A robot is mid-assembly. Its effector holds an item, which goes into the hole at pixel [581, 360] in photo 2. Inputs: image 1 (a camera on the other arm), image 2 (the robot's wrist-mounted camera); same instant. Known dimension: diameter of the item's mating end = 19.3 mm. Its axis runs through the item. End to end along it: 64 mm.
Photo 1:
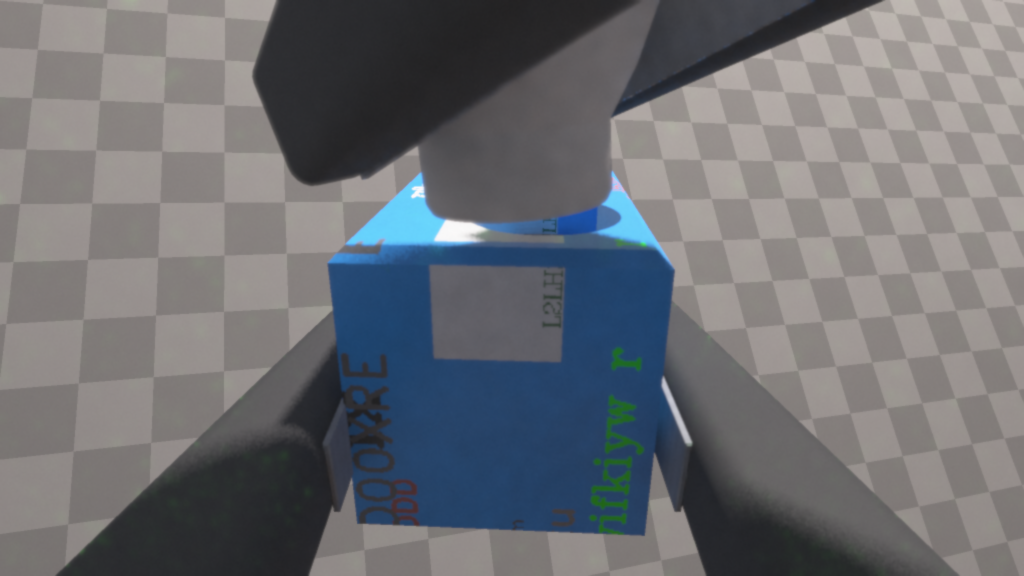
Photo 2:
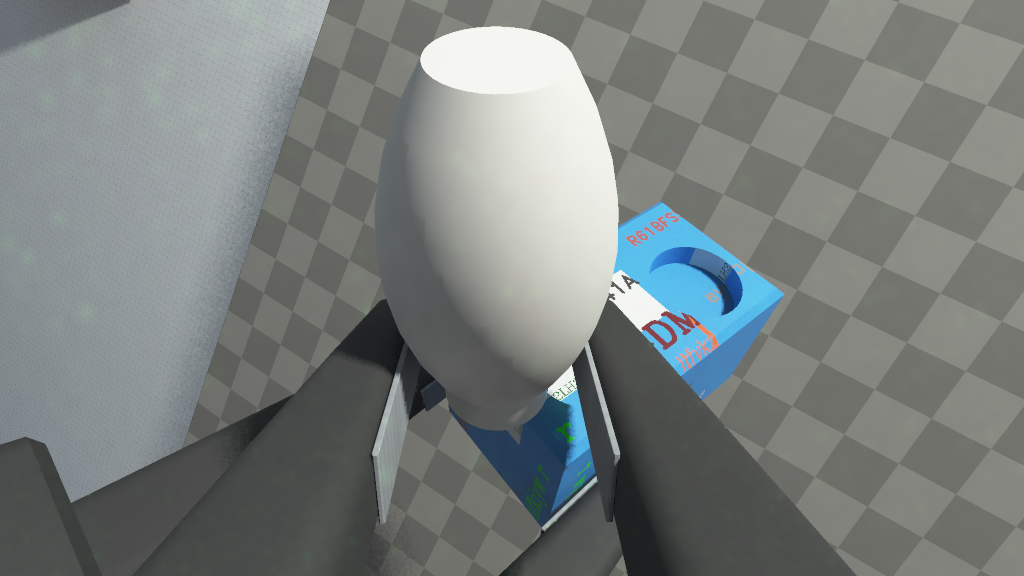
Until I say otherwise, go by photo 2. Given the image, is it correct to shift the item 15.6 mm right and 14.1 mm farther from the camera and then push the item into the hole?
No. Swing the item's tail end 3° right and 5° closer to the camera, pivoting on its tip. Then make that move, and guide it straight in.
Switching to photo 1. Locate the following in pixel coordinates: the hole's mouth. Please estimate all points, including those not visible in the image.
(542, 213)
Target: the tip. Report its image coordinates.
(519, 202)
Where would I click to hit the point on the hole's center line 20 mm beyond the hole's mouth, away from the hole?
(546, 61)
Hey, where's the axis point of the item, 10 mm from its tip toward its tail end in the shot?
(511, 102)
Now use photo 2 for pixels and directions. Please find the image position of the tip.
(496, 387)
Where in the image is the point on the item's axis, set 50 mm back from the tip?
(497, 162)
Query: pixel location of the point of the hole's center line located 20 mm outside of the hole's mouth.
(597, 301)
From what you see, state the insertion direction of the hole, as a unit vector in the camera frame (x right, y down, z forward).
[-0.05, 0.63, 0.77]
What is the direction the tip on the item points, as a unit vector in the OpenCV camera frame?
[-0.01, 0.70, 0.71]
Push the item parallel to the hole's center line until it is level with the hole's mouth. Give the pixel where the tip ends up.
(495, 404)
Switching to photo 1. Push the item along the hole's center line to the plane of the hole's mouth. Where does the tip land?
(518, 260)
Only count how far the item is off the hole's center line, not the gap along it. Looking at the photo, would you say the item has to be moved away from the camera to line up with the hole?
Yes
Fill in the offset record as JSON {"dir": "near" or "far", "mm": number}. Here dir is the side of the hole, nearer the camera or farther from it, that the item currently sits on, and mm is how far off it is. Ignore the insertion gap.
{"dir": "near", "mm": 20.8}
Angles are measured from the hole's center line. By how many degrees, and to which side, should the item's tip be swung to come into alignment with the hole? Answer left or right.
5 degrees, left
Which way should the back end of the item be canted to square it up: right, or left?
It should be canted right.
